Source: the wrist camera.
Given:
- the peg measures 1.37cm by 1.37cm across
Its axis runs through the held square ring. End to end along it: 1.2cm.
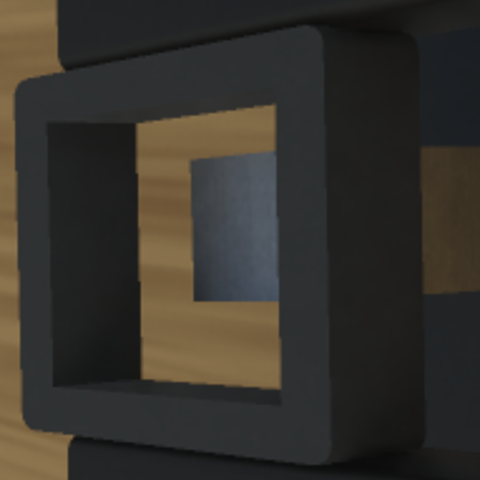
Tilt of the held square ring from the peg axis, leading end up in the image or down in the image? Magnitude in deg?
down, 1°

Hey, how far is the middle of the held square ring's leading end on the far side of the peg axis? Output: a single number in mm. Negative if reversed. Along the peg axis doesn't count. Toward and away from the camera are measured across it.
-1.2

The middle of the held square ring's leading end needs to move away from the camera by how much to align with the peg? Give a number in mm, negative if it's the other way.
1.2

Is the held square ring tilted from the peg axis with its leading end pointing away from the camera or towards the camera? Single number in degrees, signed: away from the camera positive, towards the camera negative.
0

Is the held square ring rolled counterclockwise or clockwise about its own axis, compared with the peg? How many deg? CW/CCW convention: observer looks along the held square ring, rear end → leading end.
0°

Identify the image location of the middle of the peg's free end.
[251, 227]

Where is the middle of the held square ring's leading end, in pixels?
[246, 248]

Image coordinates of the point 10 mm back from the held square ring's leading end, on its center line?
[166, 250]

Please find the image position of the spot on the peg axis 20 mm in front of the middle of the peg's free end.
[88, 233]

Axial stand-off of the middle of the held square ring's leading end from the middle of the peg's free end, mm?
2.1 mm

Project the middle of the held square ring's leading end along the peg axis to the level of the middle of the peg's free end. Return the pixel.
[262, 247]

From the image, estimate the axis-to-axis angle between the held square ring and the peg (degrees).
1°
